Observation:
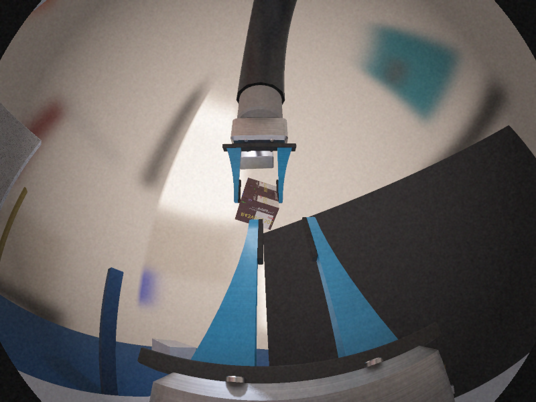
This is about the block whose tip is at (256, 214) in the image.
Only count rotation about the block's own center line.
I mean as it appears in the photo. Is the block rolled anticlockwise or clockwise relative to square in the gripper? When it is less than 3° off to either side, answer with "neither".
Clockwise
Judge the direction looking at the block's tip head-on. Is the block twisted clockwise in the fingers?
Yes
